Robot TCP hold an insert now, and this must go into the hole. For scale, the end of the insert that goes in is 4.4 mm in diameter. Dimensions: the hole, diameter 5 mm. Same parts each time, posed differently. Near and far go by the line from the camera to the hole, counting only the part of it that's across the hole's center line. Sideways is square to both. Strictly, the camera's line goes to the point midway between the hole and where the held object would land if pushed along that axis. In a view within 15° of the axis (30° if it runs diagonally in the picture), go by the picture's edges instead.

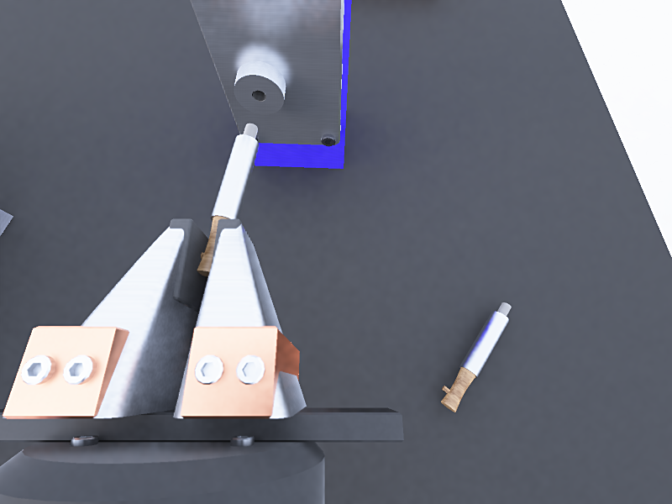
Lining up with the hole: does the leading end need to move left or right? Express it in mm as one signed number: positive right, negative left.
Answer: 0.6
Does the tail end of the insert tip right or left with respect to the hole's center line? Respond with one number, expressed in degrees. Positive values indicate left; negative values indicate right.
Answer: 5
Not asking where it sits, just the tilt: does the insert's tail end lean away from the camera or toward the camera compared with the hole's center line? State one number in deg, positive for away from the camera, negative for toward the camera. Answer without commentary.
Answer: 2
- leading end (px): (252, 127)
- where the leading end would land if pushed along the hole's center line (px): (258, 92)
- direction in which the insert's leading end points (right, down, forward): [0.14, -0.92, 0.37]
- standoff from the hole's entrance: 17.1 mm

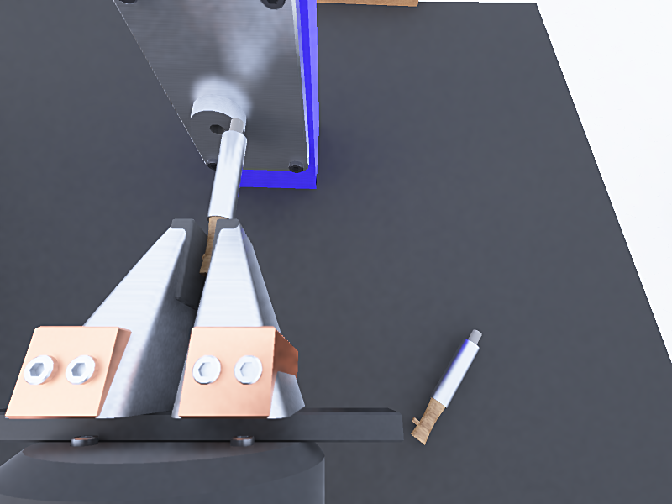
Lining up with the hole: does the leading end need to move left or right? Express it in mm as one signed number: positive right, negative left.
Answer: -6.3
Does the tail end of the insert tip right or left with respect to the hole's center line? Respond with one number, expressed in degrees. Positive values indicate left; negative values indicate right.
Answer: 1
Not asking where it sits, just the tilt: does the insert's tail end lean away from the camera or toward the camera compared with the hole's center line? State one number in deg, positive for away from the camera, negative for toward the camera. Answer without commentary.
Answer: 3
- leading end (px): (237, 122)
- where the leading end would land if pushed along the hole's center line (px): (237, 121)
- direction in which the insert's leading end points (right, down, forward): [0.05, -0.94, 0.33]
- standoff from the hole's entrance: 0.2 mm

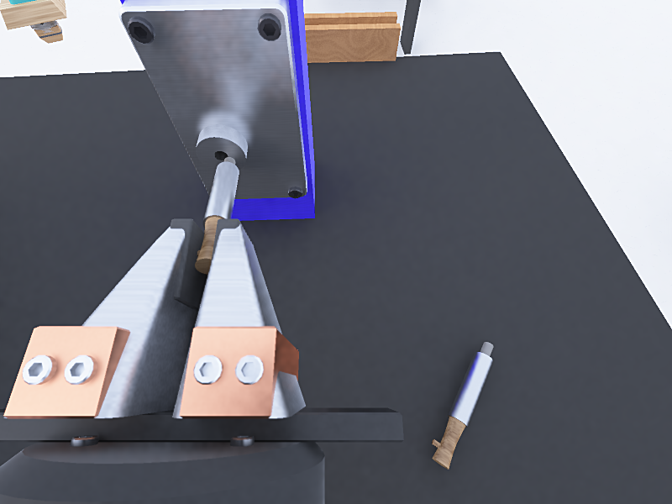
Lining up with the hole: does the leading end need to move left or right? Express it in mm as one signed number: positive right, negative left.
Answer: -3.5
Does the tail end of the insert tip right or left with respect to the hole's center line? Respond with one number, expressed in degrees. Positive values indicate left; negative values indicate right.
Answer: 2
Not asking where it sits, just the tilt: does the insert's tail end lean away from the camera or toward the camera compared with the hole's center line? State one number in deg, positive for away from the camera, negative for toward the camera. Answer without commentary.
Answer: -14
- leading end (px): (229, 161)
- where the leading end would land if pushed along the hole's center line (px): (230, 160)
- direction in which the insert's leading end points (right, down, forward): [-0.10, -0.71, 0.69]
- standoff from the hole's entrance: 0.7 mm

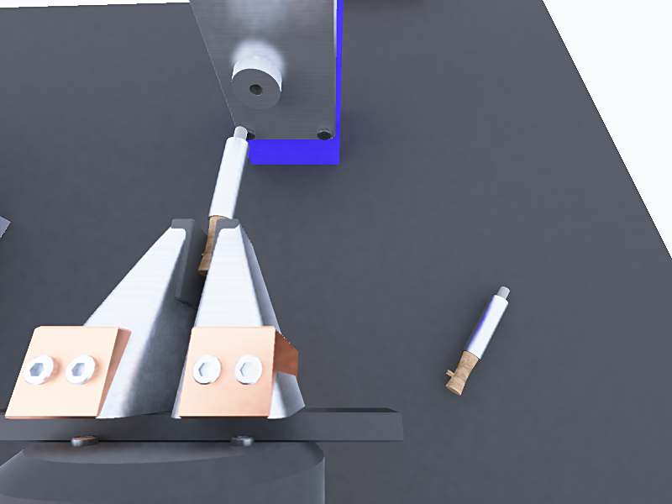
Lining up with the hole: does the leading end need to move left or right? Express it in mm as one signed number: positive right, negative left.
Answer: 3.3
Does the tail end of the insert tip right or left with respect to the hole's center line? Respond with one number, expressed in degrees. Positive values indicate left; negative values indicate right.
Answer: 3
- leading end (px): (241, 130)
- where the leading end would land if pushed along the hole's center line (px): (247, 88)
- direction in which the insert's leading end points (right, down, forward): [0.05, -0.91, 0.42]
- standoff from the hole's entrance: 21.4 mm

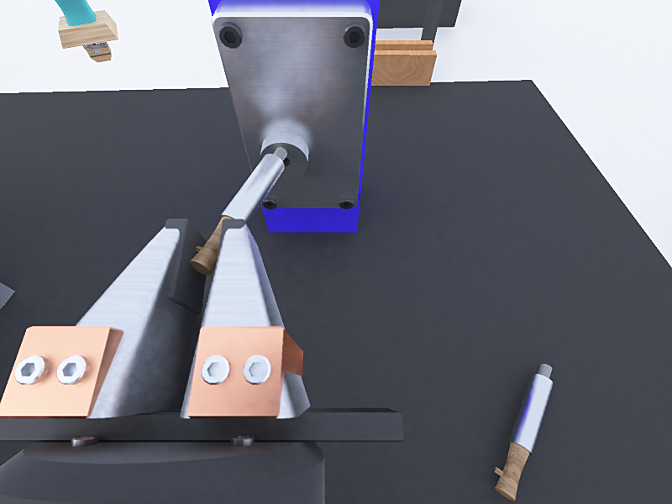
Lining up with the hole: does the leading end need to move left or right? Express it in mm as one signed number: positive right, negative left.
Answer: 1.2
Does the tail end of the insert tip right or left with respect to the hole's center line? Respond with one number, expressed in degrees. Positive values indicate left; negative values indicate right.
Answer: 20
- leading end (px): (282, 151)
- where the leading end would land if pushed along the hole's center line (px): (282, 150)
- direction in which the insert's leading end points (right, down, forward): [0.34, -0.76, 0.55]
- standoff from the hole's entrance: 0.9 mm

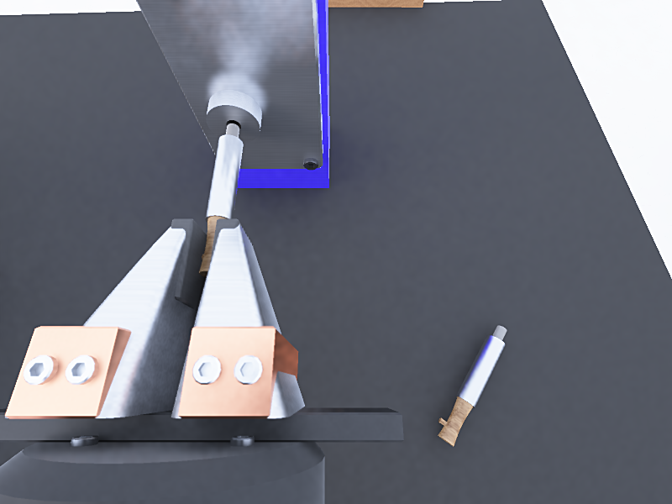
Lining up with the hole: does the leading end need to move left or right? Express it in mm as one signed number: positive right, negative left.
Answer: 0.0
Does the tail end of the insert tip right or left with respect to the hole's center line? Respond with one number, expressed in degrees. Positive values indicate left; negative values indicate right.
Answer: 0
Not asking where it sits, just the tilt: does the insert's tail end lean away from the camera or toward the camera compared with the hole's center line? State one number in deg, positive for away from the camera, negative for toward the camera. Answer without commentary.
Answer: 0
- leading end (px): (233, 127)
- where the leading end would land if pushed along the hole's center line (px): (233, 125)
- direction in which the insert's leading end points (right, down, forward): [0.00, -0.92, 0.39]
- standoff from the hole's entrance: 1.0 mm

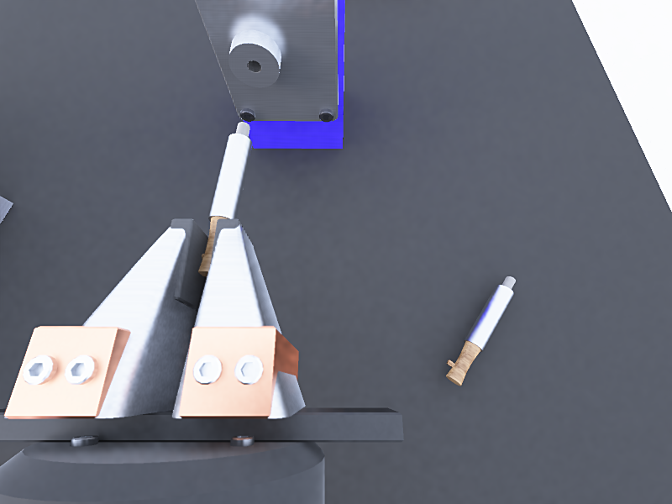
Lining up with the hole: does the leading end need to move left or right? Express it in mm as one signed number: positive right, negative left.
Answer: 0.2
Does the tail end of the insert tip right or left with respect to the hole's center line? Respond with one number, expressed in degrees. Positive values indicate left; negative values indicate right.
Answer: 3
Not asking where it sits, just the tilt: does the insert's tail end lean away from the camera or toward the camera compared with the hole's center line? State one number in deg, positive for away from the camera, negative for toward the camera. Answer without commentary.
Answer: 2
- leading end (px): (244, 126)
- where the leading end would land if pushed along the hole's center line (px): (252, 74)
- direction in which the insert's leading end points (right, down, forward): [0.08, -0.93, 0.37]
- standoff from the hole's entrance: 25.9 mm
